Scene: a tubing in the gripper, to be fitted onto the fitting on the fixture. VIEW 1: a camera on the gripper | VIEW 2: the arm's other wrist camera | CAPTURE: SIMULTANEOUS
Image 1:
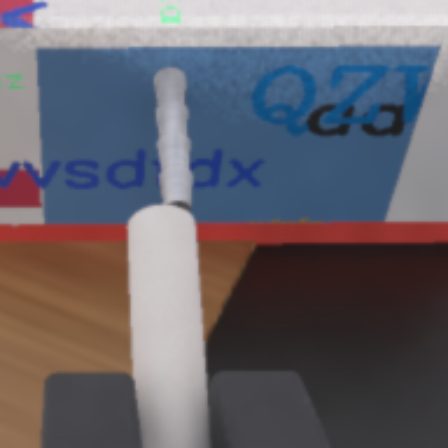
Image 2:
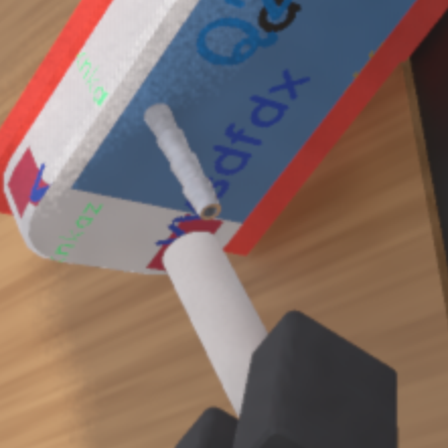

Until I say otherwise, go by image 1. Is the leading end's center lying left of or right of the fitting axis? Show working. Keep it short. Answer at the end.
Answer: Leading end at (161, 224), fitting at (177, 209)
Gap along the axis ≈ 6.3 mm
Pushed straight on, it lands at (159, 183)
Its miss has a component of 17.1 px left
Scale that way ≈ 8.22 px/mm
Offset = 17.1 / 8.22 = 2.1 mm
=> left

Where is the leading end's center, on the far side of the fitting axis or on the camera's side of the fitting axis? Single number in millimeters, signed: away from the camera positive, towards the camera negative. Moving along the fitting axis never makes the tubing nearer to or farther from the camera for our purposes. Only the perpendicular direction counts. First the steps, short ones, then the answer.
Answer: Image 1: leading end at (161, 224), fitting at (177, 209)
Image 2: leading end at (190, 250), fitting at (210, 211)
Let g be the gap along the axis, d the offset away from image 1's camera, and s the offset to the right in image 1
s ≈ -2.1 mm
In image 1 it looks 1.7 mm out along the axis: 0.77 g + 0.63 d + 0.01 s = 1.7
In image 2 it looks -5.0 mm across the axis (right is positive): 0.67 d + 0.74 s = -5.0
Solving: g = 6.4 mm, d = -5.1 mm
=> -5.1
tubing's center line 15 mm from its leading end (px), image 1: (167, 330)
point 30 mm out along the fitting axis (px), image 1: (191, 419)
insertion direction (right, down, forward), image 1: [-0.02, -0.85, 0.52]
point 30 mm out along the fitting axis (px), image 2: (298, 373)
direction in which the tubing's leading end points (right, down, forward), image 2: [-0.45, -0.67, 0.59]
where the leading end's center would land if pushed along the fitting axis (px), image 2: (173, 219)
